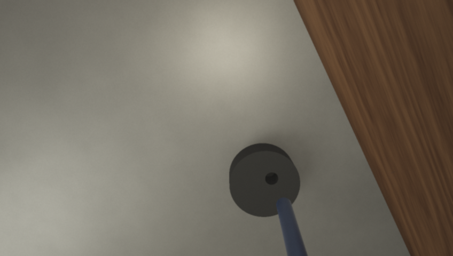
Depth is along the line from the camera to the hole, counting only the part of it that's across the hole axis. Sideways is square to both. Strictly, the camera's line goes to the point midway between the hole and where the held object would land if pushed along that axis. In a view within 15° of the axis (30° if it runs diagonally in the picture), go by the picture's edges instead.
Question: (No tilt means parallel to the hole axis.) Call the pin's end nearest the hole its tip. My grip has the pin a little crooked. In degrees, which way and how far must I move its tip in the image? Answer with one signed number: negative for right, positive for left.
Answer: 3°

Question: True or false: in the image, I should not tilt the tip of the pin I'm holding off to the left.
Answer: False

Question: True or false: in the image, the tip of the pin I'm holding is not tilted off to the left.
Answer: True

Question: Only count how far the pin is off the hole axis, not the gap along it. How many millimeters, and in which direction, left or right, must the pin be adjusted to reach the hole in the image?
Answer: 1.3 mm, left

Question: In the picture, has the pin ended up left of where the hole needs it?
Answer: No

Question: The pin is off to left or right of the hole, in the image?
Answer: Right
